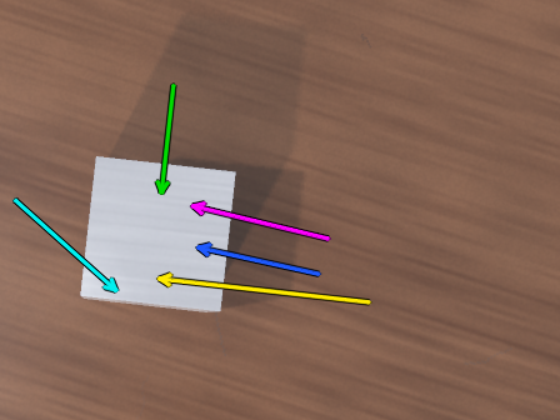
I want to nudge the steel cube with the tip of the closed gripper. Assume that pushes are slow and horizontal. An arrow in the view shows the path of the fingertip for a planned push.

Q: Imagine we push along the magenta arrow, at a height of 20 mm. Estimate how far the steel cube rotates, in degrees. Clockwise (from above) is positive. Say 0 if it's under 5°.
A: -18
